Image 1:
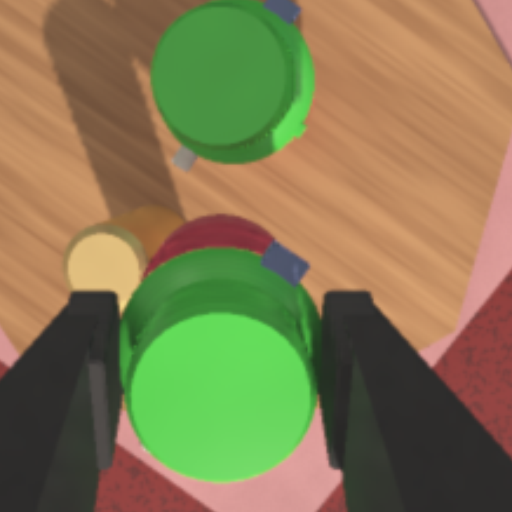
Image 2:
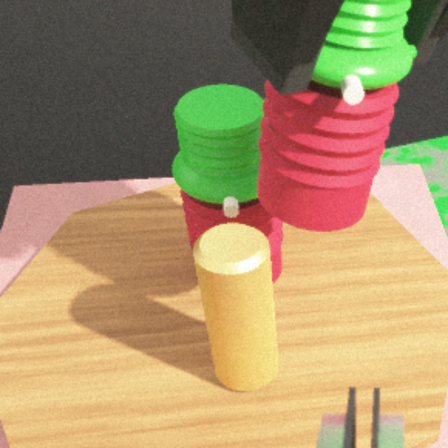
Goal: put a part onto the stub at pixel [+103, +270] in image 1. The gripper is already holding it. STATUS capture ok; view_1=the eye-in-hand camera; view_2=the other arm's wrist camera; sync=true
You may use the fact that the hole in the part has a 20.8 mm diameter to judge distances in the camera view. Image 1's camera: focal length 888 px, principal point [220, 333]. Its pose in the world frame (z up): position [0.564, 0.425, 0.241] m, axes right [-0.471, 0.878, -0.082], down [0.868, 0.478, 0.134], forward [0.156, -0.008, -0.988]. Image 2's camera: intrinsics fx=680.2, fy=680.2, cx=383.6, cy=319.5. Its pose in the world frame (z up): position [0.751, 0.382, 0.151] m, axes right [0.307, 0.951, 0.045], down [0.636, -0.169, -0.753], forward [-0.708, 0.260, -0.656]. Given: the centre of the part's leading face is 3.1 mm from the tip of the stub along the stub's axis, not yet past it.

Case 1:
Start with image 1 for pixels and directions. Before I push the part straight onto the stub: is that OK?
Not yet. Swing the part's rear end 8° left and 4° up in the image, pivoting on its leading end. Shift the part 27.1 mm left and 2.2 mm up in the image. Then guide it straight on.
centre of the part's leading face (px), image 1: [220, 285]
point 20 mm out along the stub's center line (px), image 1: [76, 285]
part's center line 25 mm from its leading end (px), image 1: [220, 317]
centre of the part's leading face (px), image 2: [312, 197]
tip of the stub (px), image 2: [230, 242]
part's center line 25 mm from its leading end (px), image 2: [326, 119]
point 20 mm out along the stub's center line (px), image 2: [222, 181]
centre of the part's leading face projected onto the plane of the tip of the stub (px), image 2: [312, 206]
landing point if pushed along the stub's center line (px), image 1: [222, 283]
